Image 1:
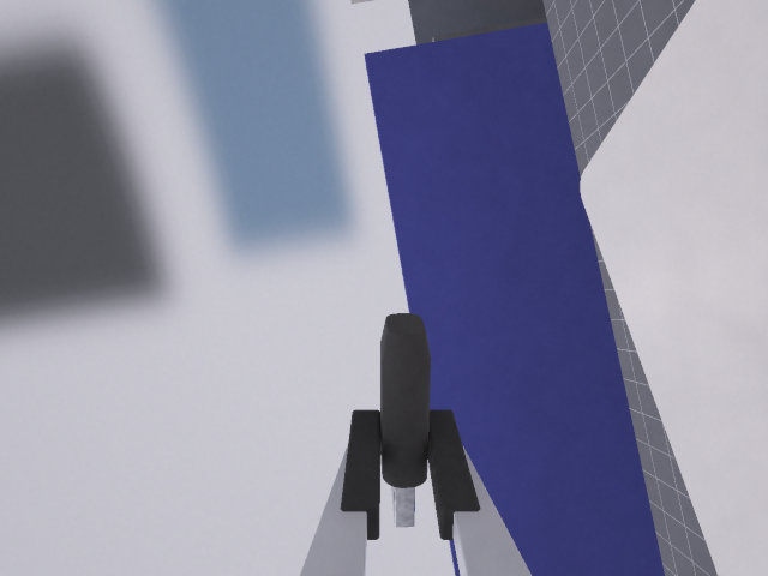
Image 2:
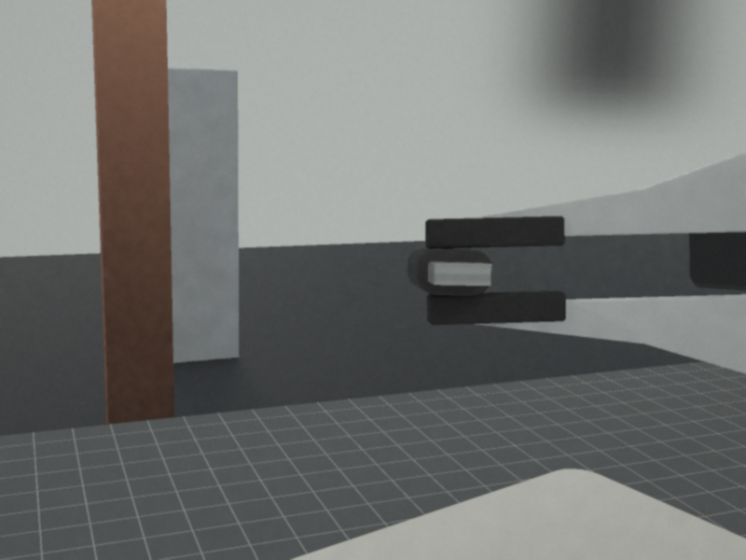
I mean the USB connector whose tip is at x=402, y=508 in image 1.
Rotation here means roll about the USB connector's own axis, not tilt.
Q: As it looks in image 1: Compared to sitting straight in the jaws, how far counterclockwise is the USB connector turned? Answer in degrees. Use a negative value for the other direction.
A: 3
